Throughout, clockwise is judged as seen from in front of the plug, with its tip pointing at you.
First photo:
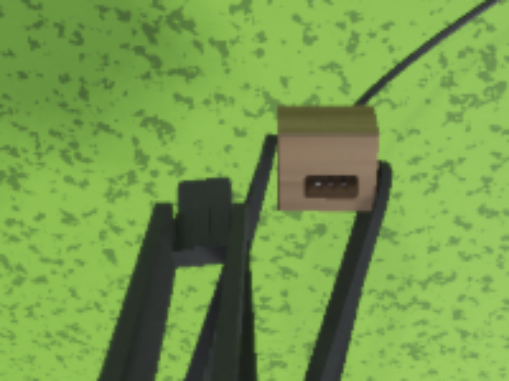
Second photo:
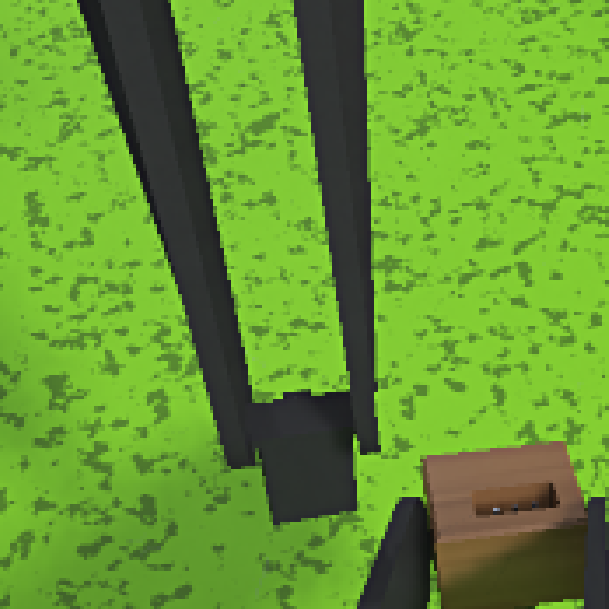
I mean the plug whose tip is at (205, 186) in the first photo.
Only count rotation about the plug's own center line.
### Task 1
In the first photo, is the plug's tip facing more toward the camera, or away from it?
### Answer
away

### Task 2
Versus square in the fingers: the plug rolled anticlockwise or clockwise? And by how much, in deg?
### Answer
clockwise, 5.6°
